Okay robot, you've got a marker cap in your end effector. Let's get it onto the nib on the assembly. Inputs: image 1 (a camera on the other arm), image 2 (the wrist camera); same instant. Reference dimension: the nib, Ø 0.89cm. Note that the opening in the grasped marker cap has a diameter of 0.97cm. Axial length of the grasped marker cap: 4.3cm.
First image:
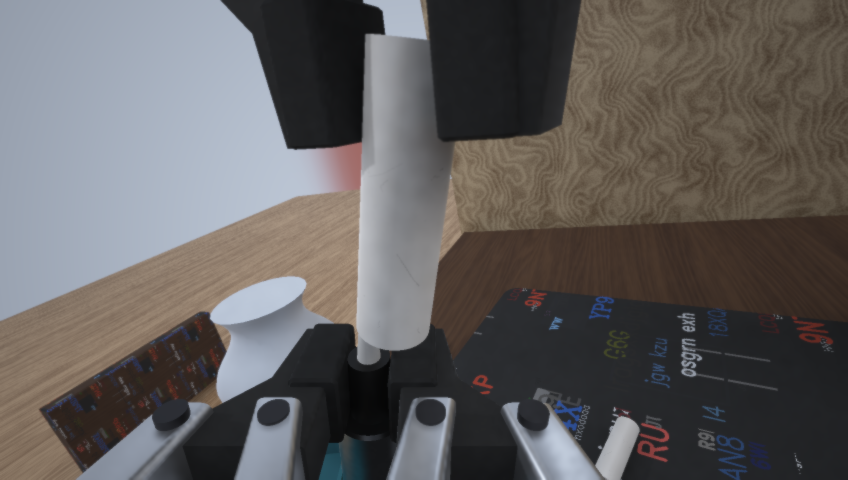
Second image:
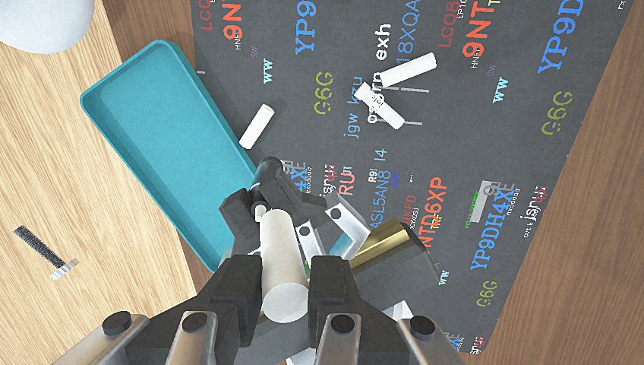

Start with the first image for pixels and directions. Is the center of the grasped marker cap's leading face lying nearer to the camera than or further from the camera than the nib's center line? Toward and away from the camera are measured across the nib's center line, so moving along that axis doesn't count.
nearer
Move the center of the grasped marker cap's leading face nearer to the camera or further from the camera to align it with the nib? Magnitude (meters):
further, 0.0051 m
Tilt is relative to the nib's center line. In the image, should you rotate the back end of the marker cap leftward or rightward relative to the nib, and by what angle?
Leftward, 5°
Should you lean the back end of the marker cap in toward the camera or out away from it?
away
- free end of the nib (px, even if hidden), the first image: [366, 319]
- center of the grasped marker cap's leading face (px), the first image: [393, 326]
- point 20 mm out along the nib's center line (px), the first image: [358, 214]
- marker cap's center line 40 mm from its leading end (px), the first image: [415, 66]
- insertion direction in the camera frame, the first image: [0.00, 0.92, 0.39]
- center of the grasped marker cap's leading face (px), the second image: [275, 223]
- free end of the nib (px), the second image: [258, 218]
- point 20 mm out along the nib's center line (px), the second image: [251, 247]
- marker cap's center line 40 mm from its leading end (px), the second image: [286, 295]
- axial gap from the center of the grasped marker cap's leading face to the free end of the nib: 0.0017 m
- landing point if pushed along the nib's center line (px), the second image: [276, 221]
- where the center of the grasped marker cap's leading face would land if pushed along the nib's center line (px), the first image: [393, 334]
